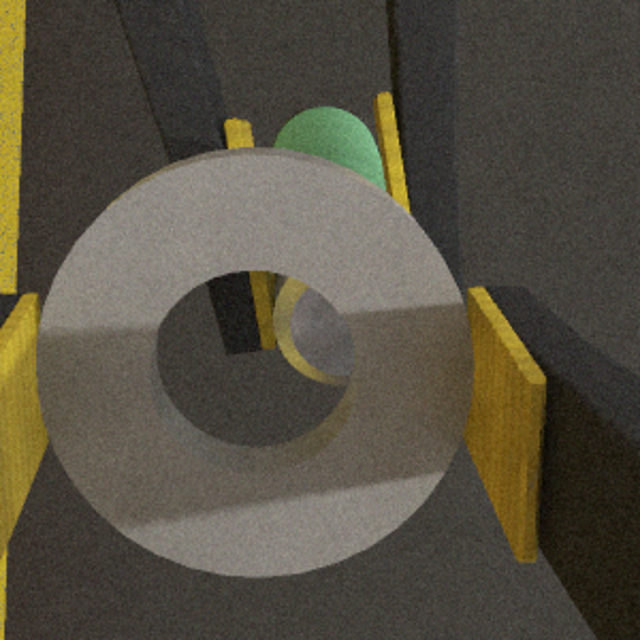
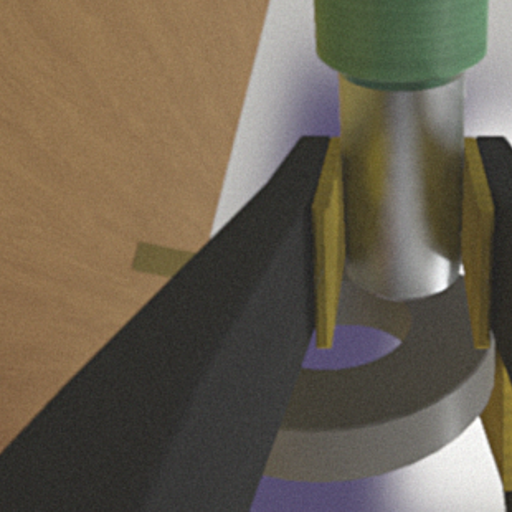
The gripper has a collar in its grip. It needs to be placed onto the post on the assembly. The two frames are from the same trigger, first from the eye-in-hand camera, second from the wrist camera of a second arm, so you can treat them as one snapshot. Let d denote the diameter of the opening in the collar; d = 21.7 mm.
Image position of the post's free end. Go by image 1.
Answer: (342, 326)
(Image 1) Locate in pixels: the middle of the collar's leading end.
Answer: (255, 352)
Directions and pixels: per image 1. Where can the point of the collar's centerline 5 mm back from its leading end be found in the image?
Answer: (254, 365)
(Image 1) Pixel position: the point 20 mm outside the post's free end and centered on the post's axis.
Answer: (349, 390)
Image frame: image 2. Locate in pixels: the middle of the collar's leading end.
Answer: (335, 322)
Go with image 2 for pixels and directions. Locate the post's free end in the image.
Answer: (403, 275)
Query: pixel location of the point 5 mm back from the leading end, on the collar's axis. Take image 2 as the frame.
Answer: (337, 351)
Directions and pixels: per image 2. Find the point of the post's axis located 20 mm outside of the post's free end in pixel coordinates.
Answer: (404, 387)
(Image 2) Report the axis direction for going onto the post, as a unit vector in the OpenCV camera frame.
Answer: [-0.01, -0.91, -0.42]
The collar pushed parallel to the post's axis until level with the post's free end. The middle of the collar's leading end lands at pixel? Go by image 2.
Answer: (333, 279)
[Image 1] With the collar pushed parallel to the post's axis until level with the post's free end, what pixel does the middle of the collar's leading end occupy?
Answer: (257, 331)
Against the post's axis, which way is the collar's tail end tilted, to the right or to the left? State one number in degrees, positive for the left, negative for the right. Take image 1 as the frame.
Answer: -1.0
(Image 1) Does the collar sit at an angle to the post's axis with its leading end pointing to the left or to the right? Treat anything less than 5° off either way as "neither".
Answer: neither
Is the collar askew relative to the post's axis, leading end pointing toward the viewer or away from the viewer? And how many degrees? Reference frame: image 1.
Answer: 3.8° away
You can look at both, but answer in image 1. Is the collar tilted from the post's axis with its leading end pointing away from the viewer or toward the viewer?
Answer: Away
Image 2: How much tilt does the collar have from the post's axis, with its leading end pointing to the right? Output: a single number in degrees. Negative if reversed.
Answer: -1.5
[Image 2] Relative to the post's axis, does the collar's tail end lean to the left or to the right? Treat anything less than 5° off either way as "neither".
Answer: neither
